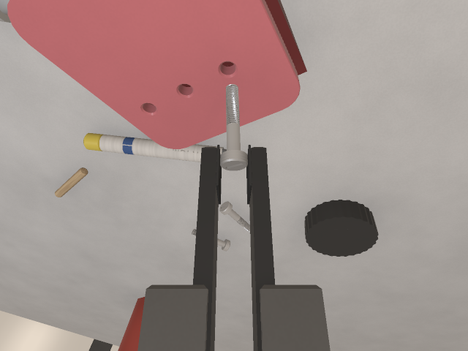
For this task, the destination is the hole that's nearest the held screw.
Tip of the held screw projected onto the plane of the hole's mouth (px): (232, 80)
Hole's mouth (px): (227, 69)
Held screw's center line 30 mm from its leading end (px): (233, 158)
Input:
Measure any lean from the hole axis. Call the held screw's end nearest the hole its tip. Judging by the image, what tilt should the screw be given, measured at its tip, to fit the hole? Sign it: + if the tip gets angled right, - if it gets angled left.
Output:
1.6°
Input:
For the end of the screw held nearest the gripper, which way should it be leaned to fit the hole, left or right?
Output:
left
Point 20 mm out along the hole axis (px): (227, 107)
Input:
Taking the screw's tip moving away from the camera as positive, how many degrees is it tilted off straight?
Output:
-10.1°
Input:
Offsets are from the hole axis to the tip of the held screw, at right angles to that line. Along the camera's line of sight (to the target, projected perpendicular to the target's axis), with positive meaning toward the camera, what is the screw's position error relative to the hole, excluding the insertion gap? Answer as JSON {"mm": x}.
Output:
{"mm": -4.9}
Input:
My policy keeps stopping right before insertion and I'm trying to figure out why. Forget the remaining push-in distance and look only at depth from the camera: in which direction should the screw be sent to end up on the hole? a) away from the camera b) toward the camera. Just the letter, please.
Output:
b
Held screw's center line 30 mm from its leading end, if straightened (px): (231, 149)
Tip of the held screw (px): (232, 88)
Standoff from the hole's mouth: 4.4 mm
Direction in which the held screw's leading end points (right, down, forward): [-0.02, -0.93, 0.38]
